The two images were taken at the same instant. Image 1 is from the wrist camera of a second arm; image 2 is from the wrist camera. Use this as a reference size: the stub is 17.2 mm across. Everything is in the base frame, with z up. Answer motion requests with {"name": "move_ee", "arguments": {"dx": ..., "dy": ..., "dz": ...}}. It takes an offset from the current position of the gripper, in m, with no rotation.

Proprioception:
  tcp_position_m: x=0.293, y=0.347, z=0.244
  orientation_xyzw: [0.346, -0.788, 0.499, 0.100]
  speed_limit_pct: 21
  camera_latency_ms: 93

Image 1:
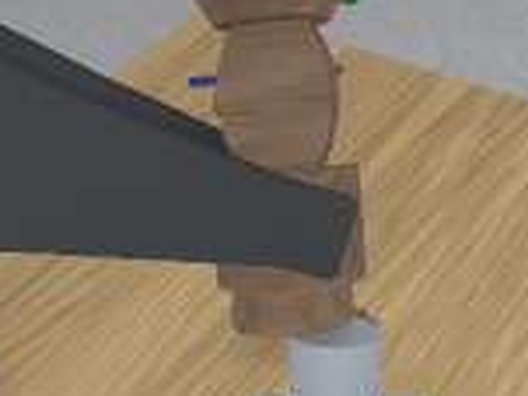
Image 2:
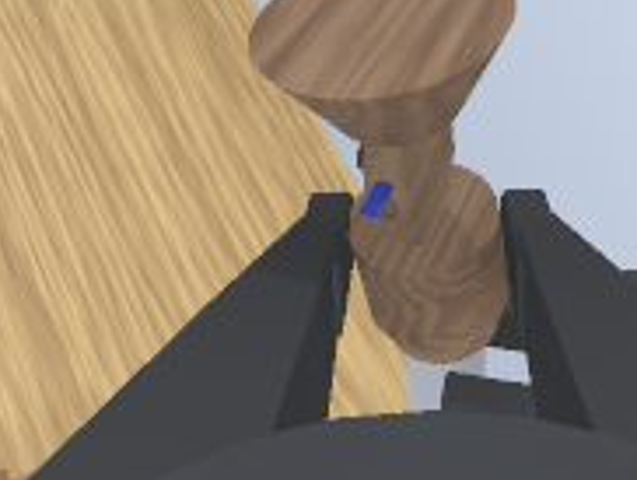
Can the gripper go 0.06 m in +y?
{"name": "move_ee", "arguments": {"dx": 0.000, "dy": 0.060, "dz": 0.000}}

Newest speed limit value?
21%
